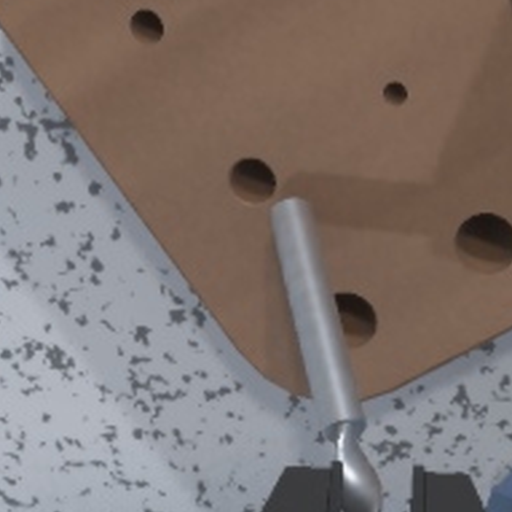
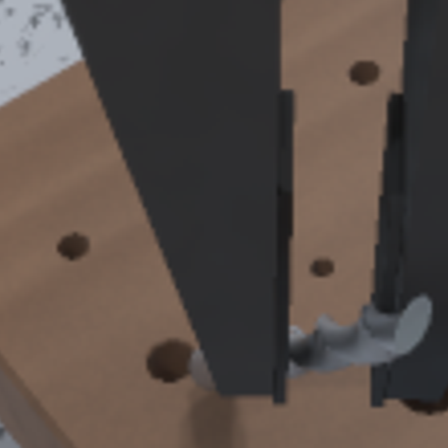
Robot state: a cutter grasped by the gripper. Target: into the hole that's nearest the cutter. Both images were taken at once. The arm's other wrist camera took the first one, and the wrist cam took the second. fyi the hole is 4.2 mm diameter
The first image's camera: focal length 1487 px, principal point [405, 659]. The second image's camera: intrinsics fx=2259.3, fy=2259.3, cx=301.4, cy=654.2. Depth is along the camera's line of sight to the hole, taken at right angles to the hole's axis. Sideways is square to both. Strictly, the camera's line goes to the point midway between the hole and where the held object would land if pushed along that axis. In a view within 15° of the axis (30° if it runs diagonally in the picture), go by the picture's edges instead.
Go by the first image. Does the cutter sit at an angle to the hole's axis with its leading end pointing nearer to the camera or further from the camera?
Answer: Nearer

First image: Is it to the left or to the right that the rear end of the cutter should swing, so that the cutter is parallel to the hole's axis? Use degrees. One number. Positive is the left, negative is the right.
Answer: 33
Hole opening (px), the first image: [252, 182]
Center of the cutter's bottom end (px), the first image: [289, 208]
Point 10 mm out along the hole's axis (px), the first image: [229, 226]
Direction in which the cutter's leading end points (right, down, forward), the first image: [-0.23, -0.93, 0.30]
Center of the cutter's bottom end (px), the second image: [211, 367]
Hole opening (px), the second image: [171, 360]
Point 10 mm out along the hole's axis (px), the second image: [153, 287]
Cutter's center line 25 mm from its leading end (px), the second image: [293, 350]
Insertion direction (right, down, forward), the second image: [0.09, 0.48, 0.87]
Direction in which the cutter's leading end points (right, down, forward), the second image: [-0.28, -0.07, 0.96]
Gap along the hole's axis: 1.1 mm
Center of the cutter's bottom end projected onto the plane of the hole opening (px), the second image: [213, 375]
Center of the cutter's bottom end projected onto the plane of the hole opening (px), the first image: [291, 203]
